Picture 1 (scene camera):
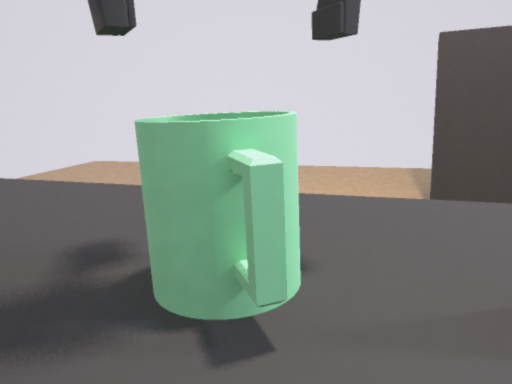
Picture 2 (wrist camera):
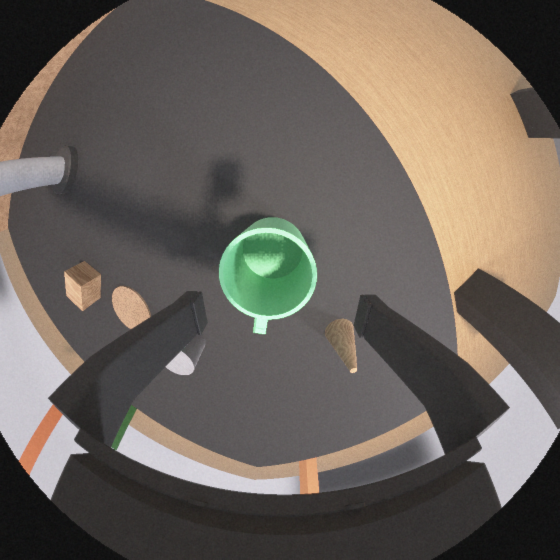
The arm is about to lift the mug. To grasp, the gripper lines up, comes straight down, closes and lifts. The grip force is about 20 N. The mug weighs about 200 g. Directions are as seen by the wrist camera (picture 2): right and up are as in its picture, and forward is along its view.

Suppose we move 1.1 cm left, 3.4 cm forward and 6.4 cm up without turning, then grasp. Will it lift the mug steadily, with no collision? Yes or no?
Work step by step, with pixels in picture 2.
Open fingertips: (209, 224) and (327, 225)
Their height above the table: 6.6 cm
Way in: clear.
The fingers overlap it by 2.0 cm from their tips.
They meet a corner or a slope.
That's too steep for friction to hold.
Answer: No

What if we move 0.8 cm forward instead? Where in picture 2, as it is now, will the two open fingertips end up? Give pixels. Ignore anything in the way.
(209, 306) and (352, 308)

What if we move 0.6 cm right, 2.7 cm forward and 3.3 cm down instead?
(226, 343) and (348, 345)

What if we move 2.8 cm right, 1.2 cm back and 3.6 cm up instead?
(244, 247) and (402, 253)

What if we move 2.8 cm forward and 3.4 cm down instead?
(220, 344) and (341, 346)

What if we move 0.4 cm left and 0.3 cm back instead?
(197, 308) and (352, 311)

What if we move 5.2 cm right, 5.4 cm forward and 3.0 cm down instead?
(284, 332) and (382, 330)

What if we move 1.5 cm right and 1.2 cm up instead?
(227, 288) and (377, 290)

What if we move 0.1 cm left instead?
(203, 307) and (354, 310)
